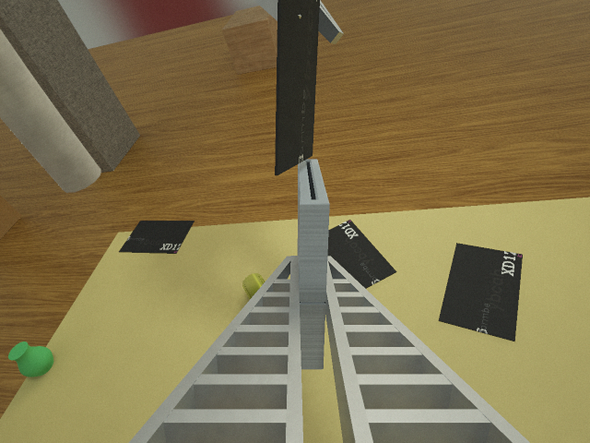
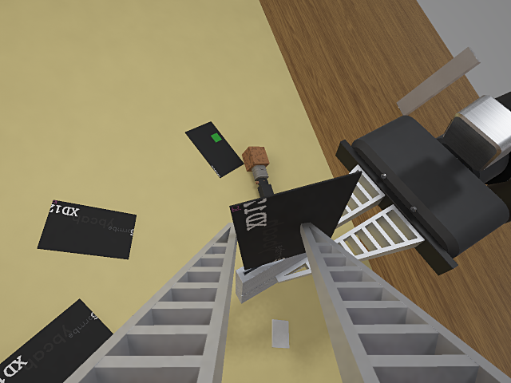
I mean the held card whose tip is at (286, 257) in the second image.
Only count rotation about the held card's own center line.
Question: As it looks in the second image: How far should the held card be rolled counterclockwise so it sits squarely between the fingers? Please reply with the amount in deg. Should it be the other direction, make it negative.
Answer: -15.6
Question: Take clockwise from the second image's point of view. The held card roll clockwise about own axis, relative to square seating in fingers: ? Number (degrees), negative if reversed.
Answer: -15.6
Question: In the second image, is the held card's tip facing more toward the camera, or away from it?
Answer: Away
